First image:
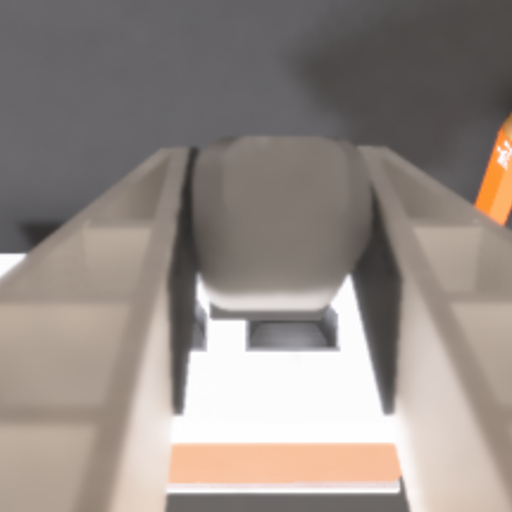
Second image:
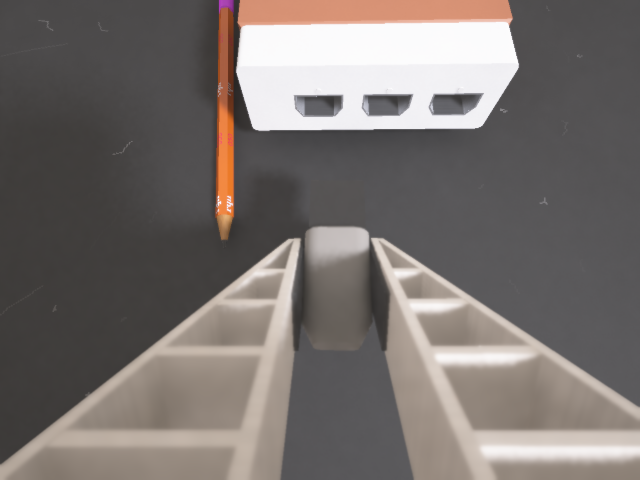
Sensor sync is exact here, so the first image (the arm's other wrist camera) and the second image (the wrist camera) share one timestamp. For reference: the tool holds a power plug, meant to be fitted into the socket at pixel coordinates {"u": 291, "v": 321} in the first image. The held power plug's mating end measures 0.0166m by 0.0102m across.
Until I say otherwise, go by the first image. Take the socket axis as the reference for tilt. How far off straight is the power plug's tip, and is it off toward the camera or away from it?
8°, away from the camera
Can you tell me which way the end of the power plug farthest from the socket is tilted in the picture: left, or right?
Right
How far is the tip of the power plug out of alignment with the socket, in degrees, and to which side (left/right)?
2 degrees, left
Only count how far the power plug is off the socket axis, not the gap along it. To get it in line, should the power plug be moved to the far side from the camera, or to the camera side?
To the far side from the camera, 9 mm.
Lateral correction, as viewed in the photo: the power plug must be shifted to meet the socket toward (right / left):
Right
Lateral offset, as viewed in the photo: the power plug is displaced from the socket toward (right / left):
Left
